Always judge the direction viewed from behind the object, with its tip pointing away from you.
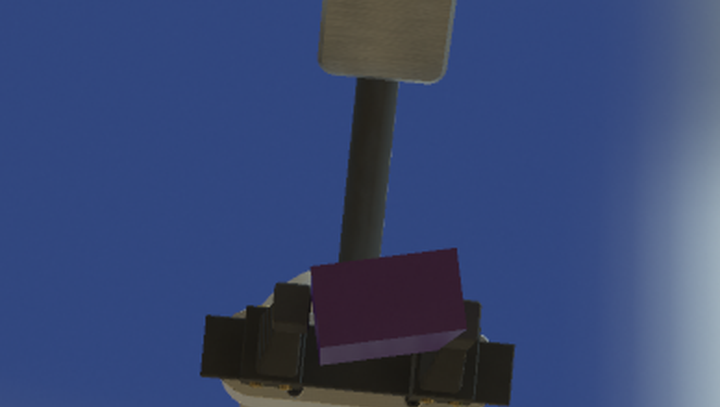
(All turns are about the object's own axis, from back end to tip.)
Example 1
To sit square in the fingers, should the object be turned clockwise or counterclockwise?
counterclockwise
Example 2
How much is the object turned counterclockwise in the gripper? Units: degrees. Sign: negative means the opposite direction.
-12.7
